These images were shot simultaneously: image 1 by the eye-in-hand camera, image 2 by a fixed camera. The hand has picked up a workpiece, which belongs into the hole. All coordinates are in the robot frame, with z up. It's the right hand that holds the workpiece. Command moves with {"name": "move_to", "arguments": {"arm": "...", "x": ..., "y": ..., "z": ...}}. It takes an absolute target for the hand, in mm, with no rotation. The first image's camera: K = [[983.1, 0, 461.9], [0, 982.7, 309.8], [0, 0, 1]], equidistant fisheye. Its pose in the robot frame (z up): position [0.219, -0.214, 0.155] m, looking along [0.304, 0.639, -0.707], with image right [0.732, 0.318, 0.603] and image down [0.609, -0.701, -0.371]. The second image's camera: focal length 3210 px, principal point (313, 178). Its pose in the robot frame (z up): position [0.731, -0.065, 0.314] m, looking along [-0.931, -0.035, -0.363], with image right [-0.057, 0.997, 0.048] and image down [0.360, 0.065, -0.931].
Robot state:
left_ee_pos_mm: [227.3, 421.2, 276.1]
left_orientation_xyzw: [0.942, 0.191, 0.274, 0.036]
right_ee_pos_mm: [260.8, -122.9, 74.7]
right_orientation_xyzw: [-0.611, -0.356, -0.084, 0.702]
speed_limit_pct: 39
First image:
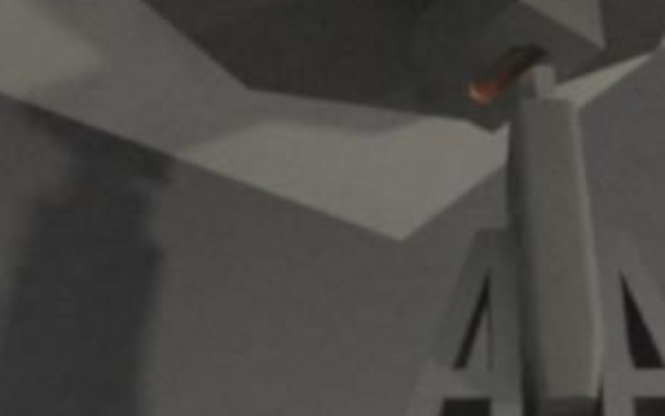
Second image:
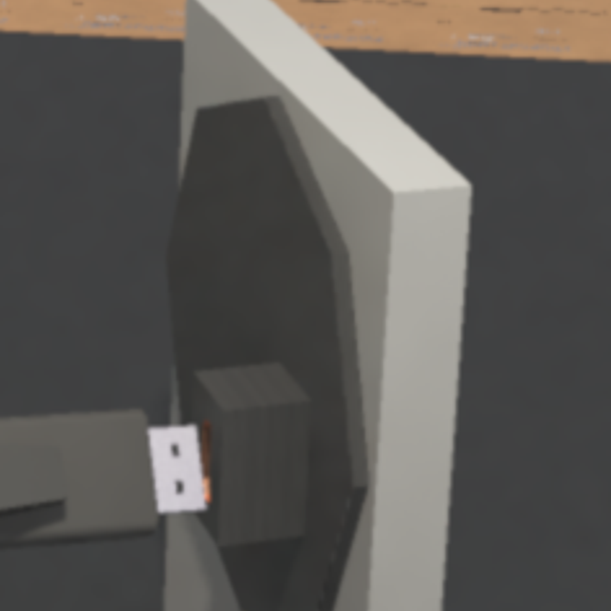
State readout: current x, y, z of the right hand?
[260.8, -122.9, 74.7]

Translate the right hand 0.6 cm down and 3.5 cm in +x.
{"name": "move_to", "arguments": {"arm": "right", "x": 295.8, "y": -122.9, "z": 68.7}}
